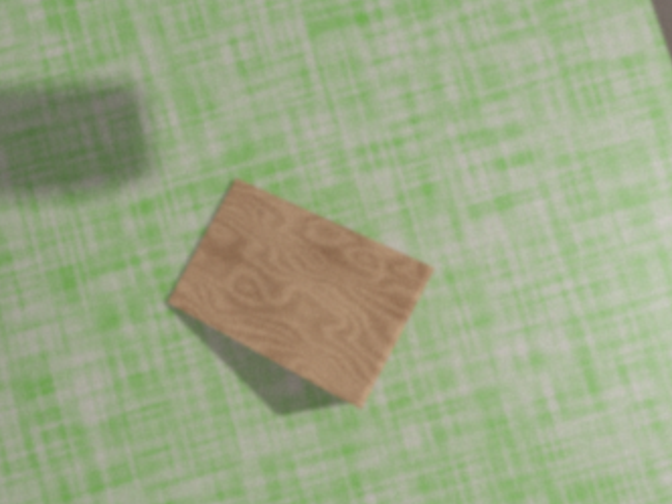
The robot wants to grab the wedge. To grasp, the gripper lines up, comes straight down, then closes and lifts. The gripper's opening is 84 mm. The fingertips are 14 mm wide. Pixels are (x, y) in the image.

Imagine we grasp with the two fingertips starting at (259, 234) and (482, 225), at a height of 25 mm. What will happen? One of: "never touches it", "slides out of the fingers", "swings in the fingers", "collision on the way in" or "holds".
slides out of the fingers
